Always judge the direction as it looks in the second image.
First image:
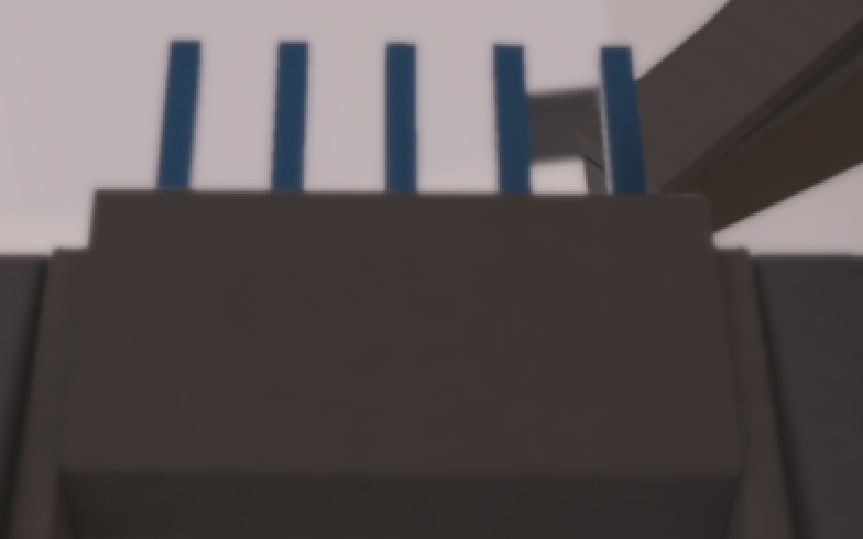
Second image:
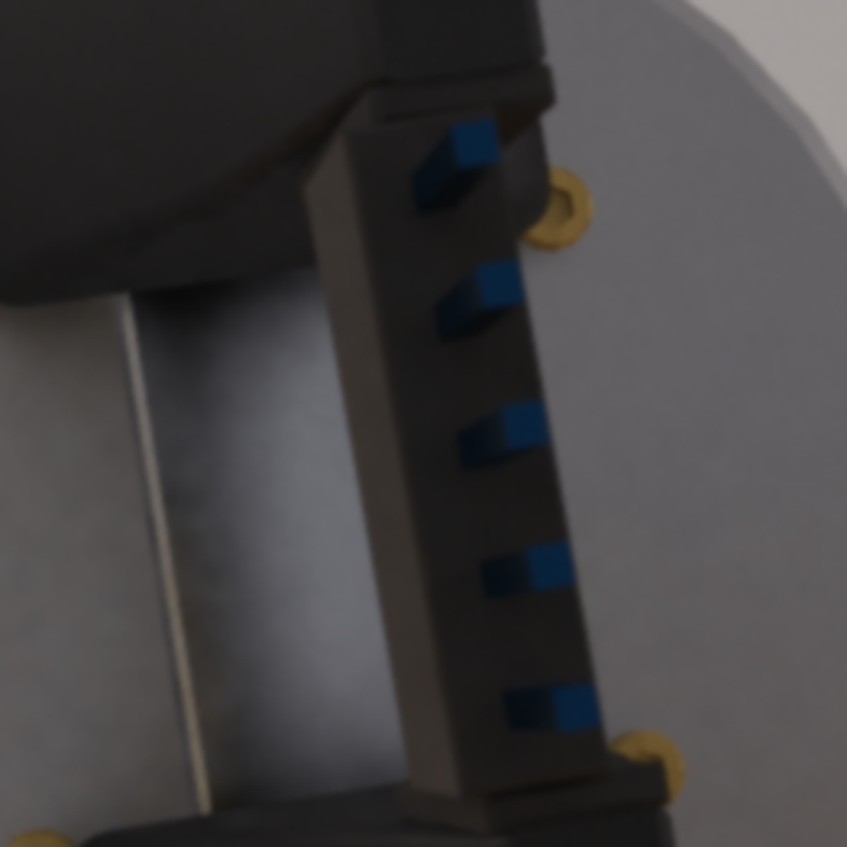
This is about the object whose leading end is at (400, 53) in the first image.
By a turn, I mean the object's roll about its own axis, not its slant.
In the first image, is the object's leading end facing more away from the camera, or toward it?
Away
